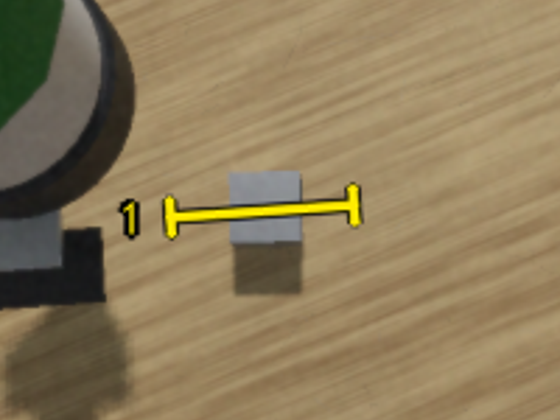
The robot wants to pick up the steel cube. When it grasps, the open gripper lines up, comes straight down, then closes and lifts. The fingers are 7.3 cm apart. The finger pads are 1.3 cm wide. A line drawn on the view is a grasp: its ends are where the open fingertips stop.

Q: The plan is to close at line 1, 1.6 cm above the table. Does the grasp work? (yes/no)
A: yes
